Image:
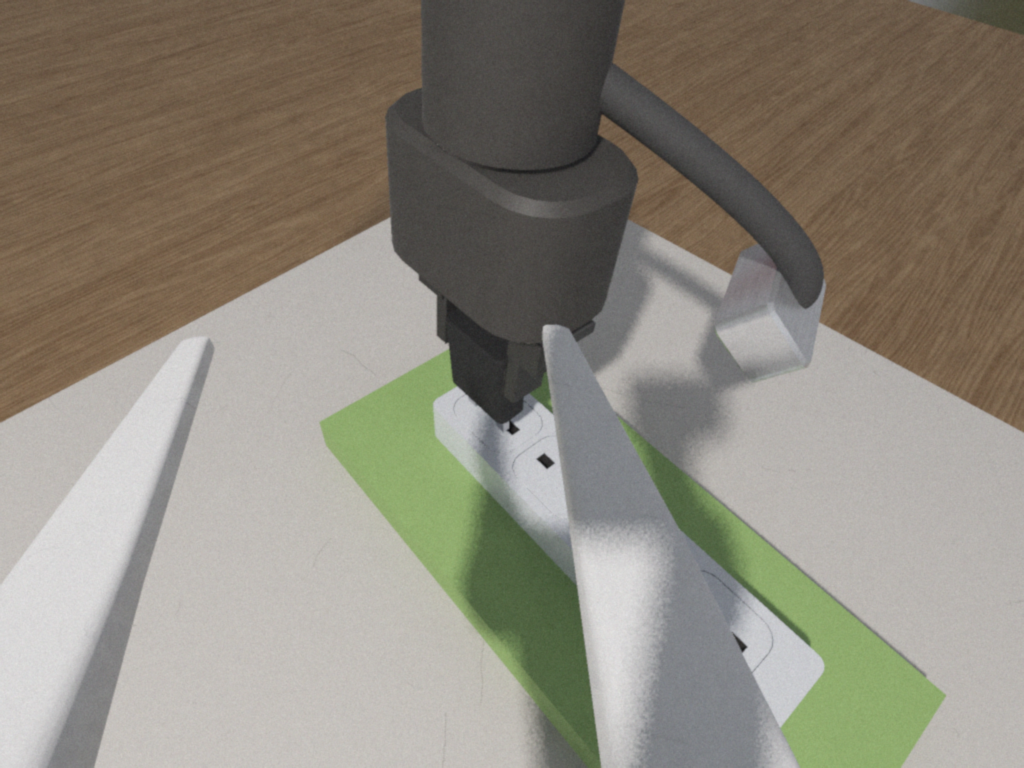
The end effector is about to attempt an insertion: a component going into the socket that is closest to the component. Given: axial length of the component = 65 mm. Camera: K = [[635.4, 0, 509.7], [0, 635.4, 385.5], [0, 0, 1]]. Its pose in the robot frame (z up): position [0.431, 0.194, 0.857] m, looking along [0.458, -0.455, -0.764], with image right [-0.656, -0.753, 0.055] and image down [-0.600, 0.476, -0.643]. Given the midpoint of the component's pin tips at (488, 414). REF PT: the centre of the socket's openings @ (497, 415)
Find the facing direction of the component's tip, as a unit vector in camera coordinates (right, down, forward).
[0.00, 0.61, 0.79]
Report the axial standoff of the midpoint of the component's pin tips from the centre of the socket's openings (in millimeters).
6.8
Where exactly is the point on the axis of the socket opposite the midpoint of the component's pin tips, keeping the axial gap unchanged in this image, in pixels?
(498, 407)
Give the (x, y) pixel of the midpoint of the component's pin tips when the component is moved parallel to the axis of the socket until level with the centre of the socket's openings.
(487, 422)
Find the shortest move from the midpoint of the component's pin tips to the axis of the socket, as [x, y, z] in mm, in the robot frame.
[0.2, -7.2, 0.0]
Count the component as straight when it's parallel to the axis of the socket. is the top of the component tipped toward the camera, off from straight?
yes
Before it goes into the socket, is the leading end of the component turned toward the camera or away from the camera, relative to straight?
away
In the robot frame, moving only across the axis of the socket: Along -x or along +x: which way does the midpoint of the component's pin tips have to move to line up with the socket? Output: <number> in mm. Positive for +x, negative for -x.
0.2
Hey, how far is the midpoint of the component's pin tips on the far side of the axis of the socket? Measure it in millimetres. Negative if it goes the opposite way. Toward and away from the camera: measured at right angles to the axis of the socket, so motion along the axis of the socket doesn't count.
-5.0
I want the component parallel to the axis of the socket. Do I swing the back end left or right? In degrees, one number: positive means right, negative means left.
3
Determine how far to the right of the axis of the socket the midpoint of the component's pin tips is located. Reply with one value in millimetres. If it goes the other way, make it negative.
-5.2
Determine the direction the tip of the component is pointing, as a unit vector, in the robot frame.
[0.00, -0.07, -1.00]
